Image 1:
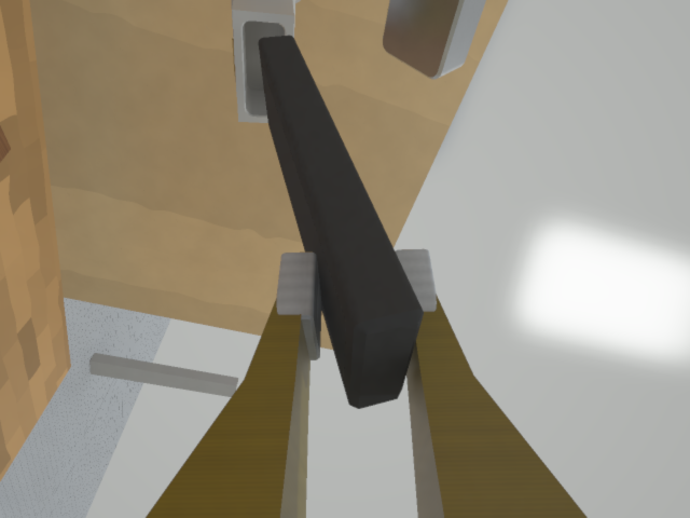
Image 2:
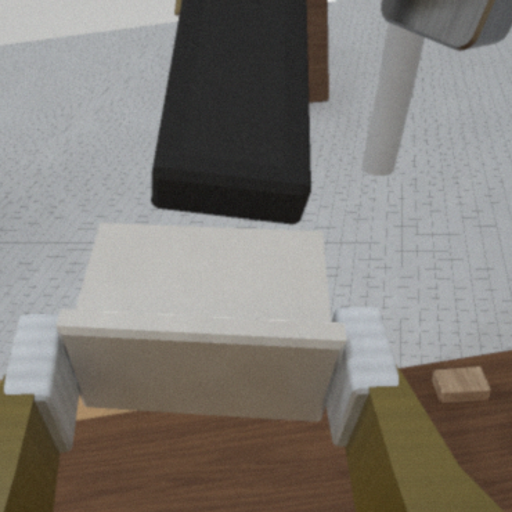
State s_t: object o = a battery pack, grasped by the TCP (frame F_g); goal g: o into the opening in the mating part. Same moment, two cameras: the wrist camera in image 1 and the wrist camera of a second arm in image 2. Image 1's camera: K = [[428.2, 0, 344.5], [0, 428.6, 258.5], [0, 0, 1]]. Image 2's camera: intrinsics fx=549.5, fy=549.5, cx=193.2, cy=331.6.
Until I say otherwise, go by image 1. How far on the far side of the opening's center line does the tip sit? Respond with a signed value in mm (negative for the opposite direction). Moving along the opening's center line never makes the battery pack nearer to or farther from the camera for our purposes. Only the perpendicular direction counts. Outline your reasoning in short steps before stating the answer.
Image 1: tip at (280, 83), opening at (264, 73)
Image 2: tip at (228, 202), opening at (209, 266)
Let g be the gap along the axis, d the offset away from image 1's camera, and s the offset to the right in image 1
s ≈ 4.9 mm
In image 1 it looks 2.6 mm out along the axis: 0.42 g + 0.91 d - 0.03 s = 2.6
In image 2 it looks 11.8 mm out along the axis: 0.71 g - 0.02 d + 0.71 s = 11.8
Solving: g = 11.7 mm, d = -2.4 mm
=> -2.4
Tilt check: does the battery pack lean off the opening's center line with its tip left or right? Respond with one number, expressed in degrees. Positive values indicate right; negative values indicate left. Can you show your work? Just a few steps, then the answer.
Tip at (280, 83)
50 mm back along its center line: (316, 184)
If it were straight, that would be at (285, 186)
The difference has a component of 30.9 px right
At about 4.33 px/mm, that's 30.9 / 4.33 = 7.1 mm
Its rear end leans asin(7.1 / 50) = 8° that way, so its tip points left
=> -8
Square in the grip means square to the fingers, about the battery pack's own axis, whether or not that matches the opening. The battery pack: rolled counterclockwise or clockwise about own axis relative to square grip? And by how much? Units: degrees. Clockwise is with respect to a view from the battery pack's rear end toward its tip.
clockwise, 3 degrees
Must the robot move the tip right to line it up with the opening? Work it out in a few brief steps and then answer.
Tip at (280, 83), opening at (264, 73)
Gap along the axis ≈ 11.8 mm
Pushed straight in, it lands at (279, 66)
Its miss has a component of 15.2 px right
Scale that way ≈ 3.11 px/mm
Offset = 15.2 / 3.11 = 4.9 mm
=> no
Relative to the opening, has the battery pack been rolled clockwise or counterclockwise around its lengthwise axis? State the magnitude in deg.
counterclockwise, 6 degrees
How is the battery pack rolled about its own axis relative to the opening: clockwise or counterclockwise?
counterclockwise
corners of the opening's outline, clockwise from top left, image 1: (241, 20), (285, 24), (282, 117), (246, 115)
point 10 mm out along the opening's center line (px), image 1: (264, 87)
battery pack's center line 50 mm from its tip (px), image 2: (240, 38)
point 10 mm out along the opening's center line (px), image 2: (213, 228)
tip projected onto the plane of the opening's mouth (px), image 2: (225, 247)
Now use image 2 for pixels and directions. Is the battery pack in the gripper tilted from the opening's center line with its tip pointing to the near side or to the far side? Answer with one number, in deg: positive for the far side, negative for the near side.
8
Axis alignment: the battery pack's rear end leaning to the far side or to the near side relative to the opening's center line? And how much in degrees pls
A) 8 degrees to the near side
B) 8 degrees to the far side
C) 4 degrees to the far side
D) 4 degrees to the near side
A
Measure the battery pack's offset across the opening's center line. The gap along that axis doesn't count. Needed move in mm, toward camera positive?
-4.9 mm
